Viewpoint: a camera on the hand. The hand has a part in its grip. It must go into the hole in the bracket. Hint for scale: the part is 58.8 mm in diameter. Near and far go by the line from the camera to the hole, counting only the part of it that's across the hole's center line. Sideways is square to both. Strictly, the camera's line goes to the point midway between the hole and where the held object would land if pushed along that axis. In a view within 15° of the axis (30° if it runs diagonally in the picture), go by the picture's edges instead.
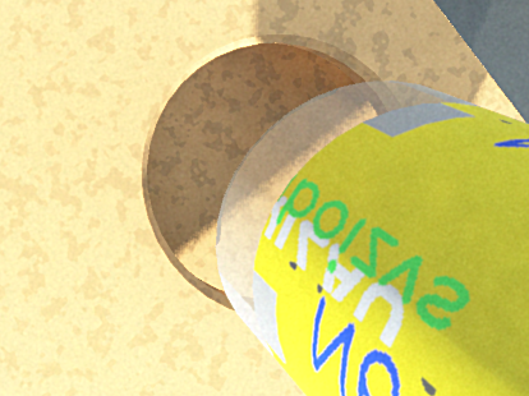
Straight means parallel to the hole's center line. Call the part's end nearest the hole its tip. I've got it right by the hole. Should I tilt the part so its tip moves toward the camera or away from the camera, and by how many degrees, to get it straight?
Tip away from the camera, 7°
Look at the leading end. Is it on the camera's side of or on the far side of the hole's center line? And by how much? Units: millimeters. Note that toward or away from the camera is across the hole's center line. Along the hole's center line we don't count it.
4.8 mm to the far side
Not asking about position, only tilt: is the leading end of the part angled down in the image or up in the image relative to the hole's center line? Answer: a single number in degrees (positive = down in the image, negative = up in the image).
-11
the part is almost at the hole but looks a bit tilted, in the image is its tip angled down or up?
its tip is angled up.
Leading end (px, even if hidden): [356, 222]
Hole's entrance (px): [281, 175]
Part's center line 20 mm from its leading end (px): [442, 282]
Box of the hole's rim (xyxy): [150, 43, 411, 310]
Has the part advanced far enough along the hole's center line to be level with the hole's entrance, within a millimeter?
No
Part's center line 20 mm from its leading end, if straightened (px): [439, 256]
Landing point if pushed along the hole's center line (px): [296, 196]
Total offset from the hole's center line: 5.7 mm
